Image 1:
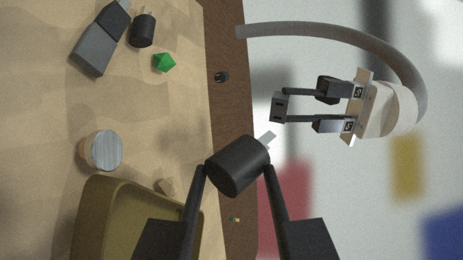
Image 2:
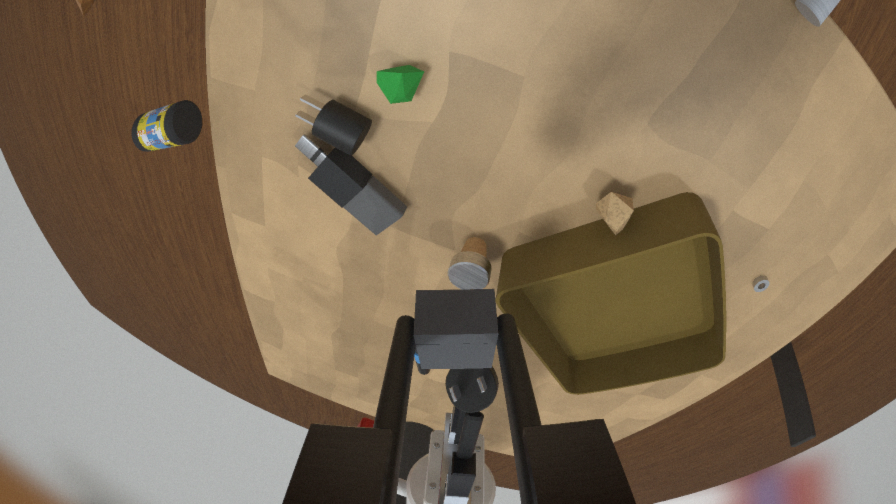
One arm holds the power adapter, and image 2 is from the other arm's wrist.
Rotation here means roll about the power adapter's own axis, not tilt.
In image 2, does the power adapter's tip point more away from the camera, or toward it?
Toward
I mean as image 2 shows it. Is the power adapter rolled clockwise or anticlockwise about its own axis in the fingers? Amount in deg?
Anticlockwise, 15°
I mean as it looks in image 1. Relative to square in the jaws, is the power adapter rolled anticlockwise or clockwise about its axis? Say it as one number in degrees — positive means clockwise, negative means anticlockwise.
15
